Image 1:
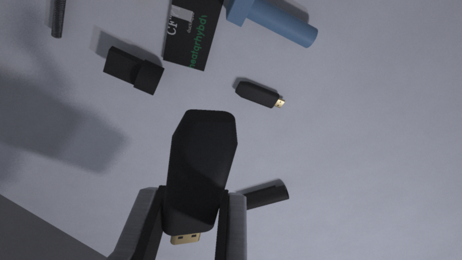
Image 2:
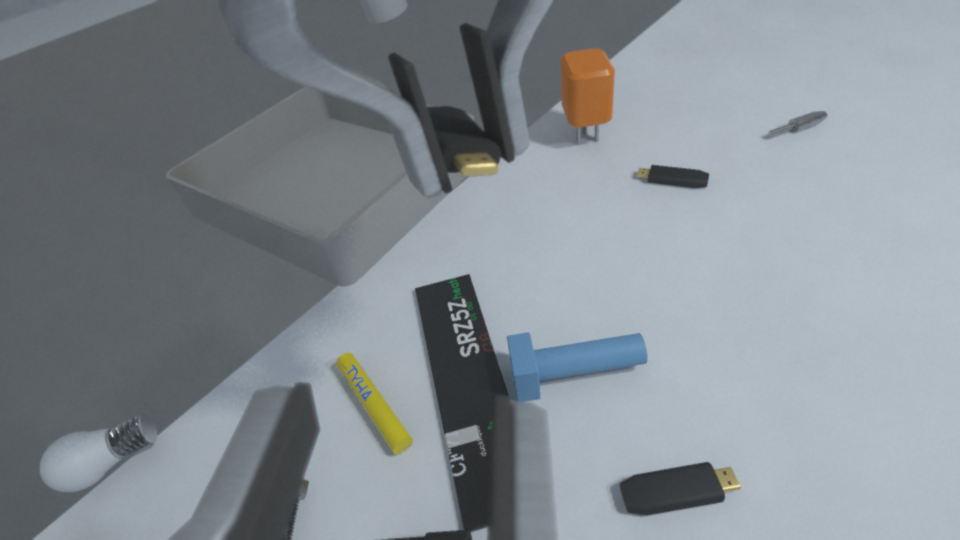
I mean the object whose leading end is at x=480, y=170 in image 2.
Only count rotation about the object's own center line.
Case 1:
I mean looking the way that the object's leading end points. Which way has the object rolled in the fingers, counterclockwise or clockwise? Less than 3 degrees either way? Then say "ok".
Counterclockwise

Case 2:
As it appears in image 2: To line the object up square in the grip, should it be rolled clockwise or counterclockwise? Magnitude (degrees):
Counterclockwise, 19.1 degrees

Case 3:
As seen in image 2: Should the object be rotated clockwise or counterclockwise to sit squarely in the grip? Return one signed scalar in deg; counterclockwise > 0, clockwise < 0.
19.1
